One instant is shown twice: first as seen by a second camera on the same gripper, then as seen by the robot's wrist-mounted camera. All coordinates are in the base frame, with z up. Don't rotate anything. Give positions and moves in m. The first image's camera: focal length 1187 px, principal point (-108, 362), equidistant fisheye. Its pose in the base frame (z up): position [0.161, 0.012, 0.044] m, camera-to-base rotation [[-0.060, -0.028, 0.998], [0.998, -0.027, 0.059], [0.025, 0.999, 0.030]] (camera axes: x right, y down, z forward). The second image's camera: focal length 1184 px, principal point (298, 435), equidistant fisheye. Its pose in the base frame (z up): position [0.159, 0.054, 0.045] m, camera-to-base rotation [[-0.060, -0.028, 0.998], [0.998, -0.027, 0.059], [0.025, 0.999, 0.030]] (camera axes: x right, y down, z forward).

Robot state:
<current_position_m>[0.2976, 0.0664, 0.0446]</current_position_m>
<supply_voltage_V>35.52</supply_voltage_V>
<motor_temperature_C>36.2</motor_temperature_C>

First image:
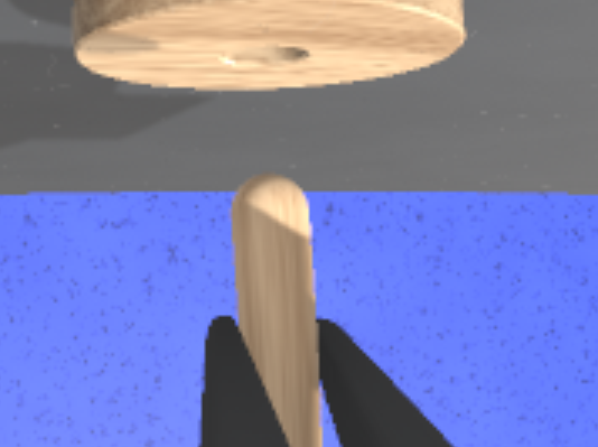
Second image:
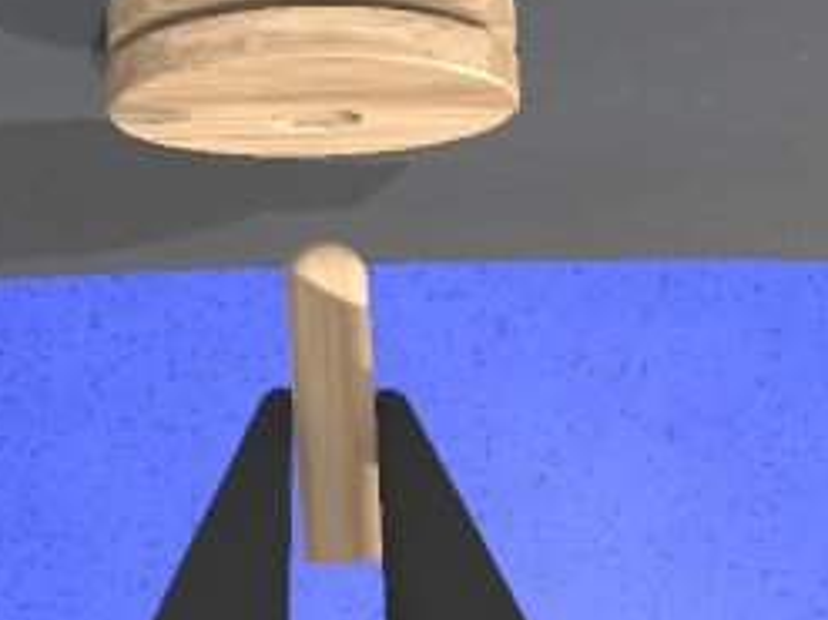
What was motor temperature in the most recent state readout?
36.2 C
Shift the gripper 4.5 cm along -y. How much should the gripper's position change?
[0.0000, -0.0450, 0.0000]
